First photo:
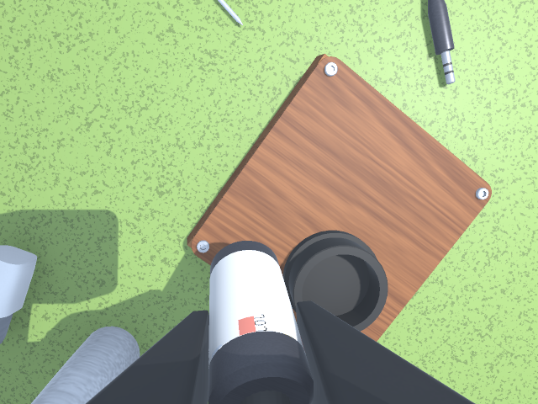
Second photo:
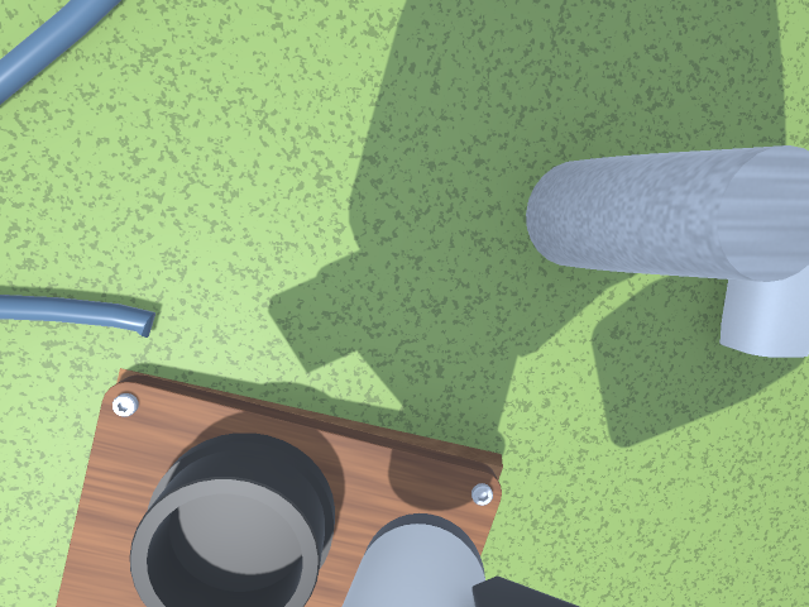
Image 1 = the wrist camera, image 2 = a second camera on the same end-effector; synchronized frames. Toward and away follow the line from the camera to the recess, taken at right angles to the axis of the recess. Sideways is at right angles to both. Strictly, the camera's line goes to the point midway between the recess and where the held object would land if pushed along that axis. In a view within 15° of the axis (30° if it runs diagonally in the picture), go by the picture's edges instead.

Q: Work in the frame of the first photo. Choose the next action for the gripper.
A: Swing the grasped bottle's rear end 17° to the near side, pivoting on its leading end. Shift the grasped bottle 3.1 cm right and 2.7 cm to the far side. Then push it straight in.
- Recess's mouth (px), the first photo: (341, 292)
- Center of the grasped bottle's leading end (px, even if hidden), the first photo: (244, 266)
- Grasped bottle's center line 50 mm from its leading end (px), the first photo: (262, 395)
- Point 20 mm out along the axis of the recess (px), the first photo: (358, 317)
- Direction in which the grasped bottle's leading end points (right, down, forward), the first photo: [-0.15, -0.43, 0.89]
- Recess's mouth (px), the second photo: (225, 564)
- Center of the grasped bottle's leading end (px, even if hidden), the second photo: (422, 572)
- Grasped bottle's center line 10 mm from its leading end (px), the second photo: (419, 598)
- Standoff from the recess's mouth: 0.5 cm
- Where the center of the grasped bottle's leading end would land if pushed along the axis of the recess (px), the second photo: (420, 556)
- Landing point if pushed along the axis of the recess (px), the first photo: (244, 262)
